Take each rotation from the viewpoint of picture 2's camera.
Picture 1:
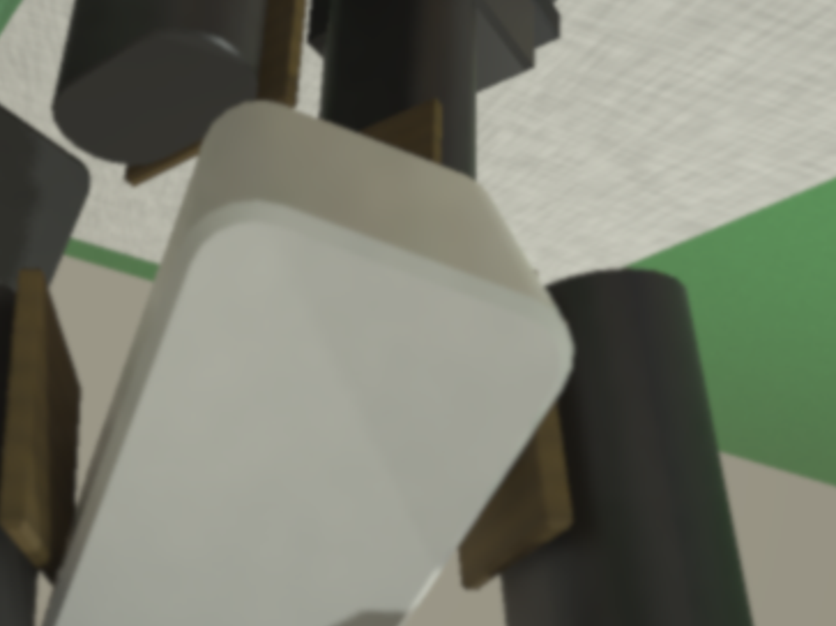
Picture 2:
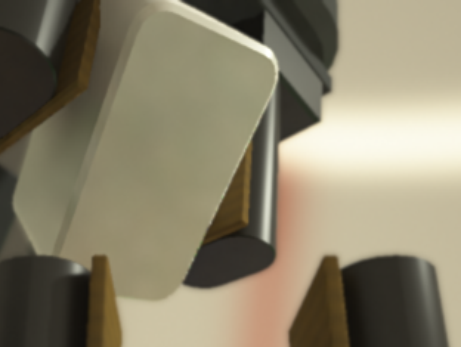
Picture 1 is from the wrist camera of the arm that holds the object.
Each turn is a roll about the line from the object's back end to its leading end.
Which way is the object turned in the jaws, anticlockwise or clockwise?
Anticlockwise
